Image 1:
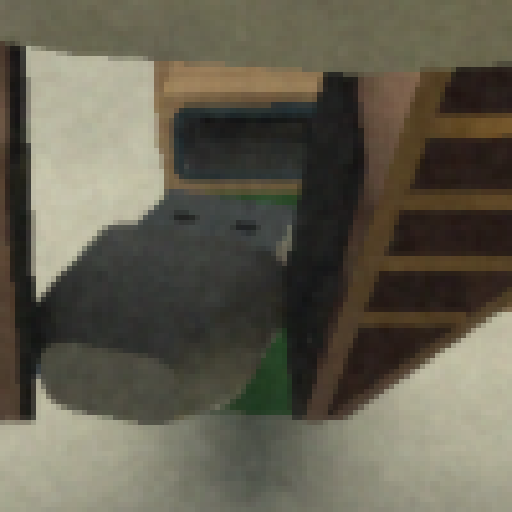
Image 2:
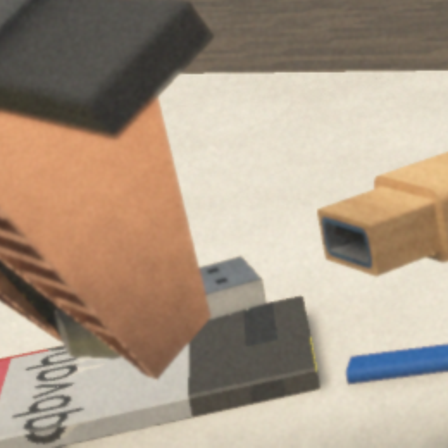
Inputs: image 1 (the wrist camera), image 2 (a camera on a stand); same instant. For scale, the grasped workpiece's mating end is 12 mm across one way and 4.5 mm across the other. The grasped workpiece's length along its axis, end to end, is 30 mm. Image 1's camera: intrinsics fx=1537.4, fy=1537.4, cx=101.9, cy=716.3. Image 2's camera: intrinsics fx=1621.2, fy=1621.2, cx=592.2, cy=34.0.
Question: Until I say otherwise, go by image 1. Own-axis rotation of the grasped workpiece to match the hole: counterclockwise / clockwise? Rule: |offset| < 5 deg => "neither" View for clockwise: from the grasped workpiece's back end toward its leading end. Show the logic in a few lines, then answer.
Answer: Across its leading end, its midline runs from x=167, y=212 to x=302, y=233
Matched to the hole, that would run from x=167, y=216 to x=303, y=229
So it's rolled about 3° clockwise
Final answer: neither

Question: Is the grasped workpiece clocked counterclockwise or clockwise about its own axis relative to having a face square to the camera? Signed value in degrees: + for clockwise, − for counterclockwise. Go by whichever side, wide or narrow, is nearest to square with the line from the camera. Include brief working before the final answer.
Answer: Across its leading end, its midline runs from x=167, y=212 to x=302, y=233
Square to the camera, that would run from x=179, y=176 to x=288, y=268
So it's rolled about 33° counterclockwise
Final answer: -33

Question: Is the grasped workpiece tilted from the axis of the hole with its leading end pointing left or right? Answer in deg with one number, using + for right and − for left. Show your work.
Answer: Leading end at x=234, y=222
30 mm back along its center line: x=110, y=383
If it were straight, that would be at x=208, y=390
The difference has a component of 98.8 px left
At about 14.19 px/mm, that's 98.8 / 14.19 = 7.0 mm
Its back end leans asin(7.0 / 30) = 13° that way, so its leading end points right
Final answer: 13
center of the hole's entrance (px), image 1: x=251, y=143
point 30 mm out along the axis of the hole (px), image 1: x=231, y=278
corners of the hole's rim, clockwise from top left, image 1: x=182, y=115, x=321, y=114, x=319, y=171, x=183, y=172
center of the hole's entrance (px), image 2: x=346, y=242
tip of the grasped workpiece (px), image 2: x=254, y=278
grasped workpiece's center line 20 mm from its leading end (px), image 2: x=129, y=314
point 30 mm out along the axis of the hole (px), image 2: x=183, y=302
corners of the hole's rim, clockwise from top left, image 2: x=324, y=221, x=364, y=233, x=369, y=263, x=329, y=250
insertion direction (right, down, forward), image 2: [0.75, -0.23, 0.62]
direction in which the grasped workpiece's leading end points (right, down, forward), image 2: [0.88, -0.21, 0.42]
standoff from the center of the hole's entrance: 17.3 mm
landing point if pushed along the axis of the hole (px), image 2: x=345, y=245
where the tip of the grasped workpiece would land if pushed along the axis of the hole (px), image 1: x=245, y=150

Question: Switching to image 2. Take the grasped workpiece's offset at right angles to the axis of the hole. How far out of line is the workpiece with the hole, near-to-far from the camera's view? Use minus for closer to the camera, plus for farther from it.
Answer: +0.7 mm

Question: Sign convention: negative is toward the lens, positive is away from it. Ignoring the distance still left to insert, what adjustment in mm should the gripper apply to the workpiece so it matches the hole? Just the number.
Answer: -0.7
